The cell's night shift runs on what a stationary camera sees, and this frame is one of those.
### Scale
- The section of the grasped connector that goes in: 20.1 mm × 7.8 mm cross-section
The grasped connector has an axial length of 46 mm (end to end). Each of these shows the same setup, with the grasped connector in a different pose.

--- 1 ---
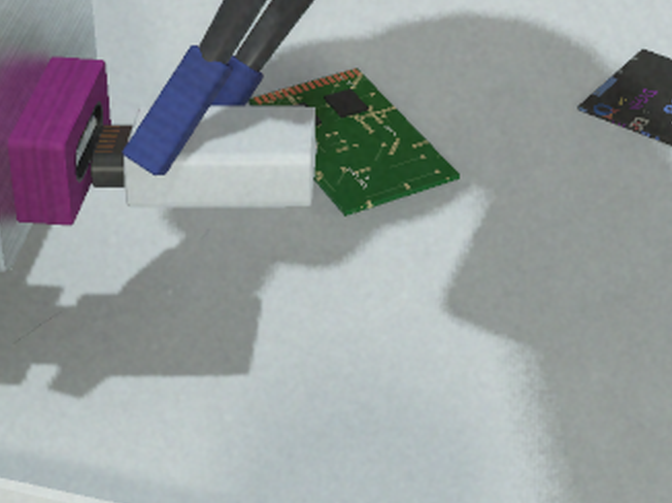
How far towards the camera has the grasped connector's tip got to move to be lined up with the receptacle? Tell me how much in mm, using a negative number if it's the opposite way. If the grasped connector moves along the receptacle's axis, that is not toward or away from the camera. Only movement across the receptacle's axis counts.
+2.2
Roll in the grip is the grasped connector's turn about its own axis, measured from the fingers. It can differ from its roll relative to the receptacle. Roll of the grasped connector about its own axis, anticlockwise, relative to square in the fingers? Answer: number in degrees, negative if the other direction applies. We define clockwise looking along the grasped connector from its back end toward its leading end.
+25.9
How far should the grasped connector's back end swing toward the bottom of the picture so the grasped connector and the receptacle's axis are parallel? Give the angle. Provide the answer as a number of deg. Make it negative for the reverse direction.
+4.3
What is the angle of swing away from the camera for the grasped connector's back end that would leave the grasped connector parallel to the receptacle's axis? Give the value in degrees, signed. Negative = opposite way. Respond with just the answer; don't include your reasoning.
-5.4
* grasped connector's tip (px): (98, 155)
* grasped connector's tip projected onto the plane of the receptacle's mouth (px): (90, 155)
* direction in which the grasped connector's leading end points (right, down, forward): [-1.00, 0.00, -0.07]

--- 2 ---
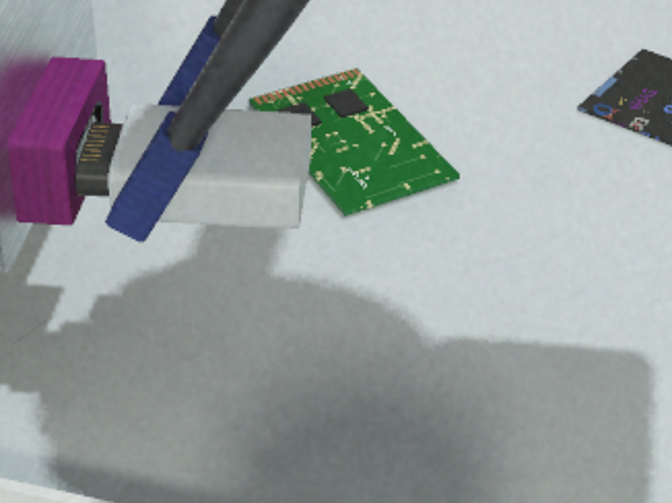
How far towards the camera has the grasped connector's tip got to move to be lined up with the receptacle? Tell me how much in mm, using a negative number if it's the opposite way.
-8.3
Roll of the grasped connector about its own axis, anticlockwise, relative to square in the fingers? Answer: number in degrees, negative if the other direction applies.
-0.1
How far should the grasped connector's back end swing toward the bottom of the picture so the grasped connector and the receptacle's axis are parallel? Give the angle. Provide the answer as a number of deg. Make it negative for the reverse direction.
+0.8
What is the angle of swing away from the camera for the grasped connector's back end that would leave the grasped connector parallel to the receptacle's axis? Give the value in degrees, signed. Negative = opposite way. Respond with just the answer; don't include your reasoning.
-4.2
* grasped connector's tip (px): (85, 158)
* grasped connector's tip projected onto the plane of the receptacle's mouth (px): (77, 157)
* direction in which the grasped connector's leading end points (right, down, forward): [-1.00, -0.06, -0.05]

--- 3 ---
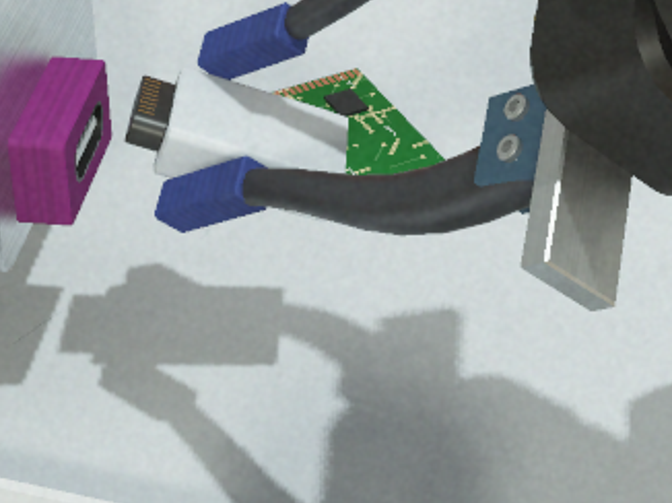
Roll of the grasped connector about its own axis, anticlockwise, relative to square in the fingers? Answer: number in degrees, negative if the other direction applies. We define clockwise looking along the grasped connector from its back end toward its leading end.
-30.0
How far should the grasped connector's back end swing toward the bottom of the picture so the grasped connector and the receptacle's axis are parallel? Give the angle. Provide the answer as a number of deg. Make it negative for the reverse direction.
-12.7
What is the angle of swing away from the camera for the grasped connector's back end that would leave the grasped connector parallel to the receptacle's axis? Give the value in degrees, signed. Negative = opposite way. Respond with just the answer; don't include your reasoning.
-16.5
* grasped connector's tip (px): (133, 108)
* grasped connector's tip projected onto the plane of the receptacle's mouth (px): (92, 105)
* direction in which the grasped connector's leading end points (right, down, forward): [-0.92, -0.30, -0.23]

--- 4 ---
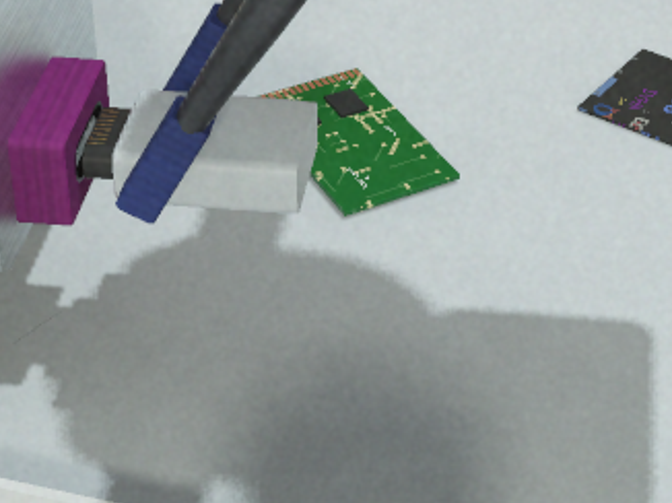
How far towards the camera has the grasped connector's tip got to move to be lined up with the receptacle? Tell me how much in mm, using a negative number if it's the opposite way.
0.0
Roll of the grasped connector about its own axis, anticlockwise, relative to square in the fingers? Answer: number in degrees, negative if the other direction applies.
0.0
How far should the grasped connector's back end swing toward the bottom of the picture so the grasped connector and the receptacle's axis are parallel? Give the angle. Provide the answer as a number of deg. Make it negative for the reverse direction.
0.0
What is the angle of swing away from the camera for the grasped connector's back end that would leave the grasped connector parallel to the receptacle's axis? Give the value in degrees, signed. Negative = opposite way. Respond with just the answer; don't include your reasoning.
0.0
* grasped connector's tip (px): (94, 141)
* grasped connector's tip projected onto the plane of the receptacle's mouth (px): (89, 141)
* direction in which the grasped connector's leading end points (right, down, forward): [-1.00, -0.07, 0.03]

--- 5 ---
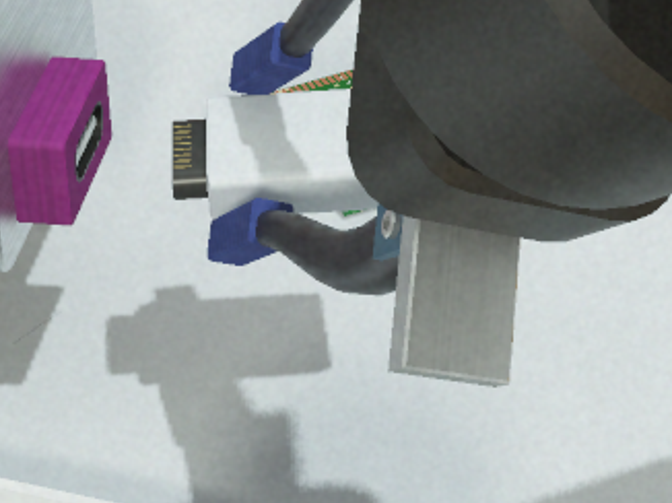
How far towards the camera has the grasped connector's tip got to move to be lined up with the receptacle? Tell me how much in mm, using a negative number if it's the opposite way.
-0.1
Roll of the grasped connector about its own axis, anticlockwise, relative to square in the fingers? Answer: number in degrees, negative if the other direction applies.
-30.5
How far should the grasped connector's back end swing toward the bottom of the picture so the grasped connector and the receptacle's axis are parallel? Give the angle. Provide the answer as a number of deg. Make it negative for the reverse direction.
+7.8
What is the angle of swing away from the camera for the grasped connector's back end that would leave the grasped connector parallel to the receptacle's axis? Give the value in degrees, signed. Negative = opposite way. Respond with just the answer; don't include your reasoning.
-9.0
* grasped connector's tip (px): (173, 160)
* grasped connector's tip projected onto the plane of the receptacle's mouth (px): (88, 154)
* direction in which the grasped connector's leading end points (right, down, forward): [-0.99, 0.05, -0.14]
